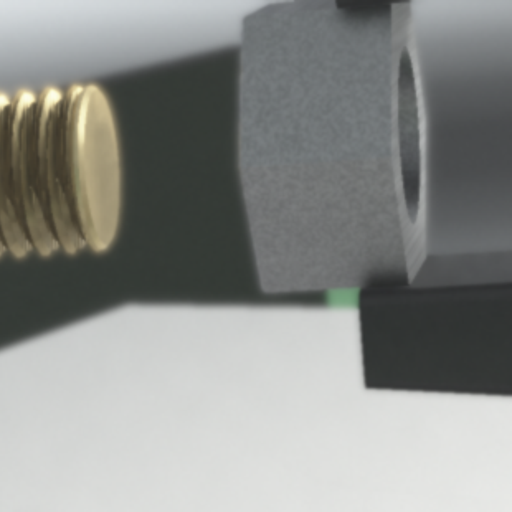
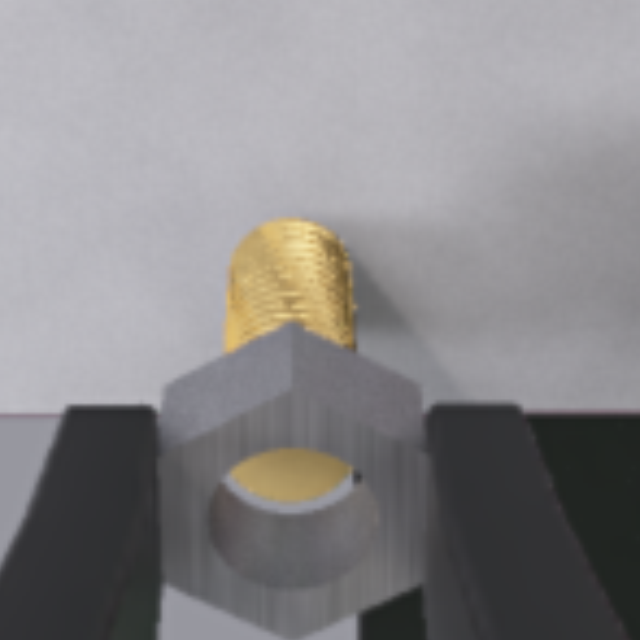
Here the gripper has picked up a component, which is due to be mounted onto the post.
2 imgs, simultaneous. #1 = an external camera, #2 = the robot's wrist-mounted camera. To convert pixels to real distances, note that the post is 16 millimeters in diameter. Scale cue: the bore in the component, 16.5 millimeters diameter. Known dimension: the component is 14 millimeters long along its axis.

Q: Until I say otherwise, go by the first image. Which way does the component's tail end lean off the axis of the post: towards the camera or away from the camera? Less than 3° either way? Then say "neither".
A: neither
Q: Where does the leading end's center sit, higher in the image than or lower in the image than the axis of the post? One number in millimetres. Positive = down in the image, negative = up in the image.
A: -0.8
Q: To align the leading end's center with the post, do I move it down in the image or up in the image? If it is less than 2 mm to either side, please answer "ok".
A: ok
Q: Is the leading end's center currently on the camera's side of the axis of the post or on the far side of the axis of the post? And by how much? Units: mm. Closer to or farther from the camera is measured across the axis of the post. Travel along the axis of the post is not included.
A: Far side, 8.6 mm
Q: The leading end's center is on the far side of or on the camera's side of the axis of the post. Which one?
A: Far side
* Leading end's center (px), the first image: (263,146)
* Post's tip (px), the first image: (102,167)
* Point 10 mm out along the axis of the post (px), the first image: (208,159)
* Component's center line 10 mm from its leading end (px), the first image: (370,138)
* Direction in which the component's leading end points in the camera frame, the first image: [-0.95, 0.03, 0.32]
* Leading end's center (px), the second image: (291,446)
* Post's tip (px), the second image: (289,446)
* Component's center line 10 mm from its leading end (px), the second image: (292,500)
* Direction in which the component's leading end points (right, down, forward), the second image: [0.02, -0.54, 0.84]
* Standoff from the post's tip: 13.7 mm
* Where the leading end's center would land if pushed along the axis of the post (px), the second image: (291,378)
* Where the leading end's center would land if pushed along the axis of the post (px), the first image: (121,157)
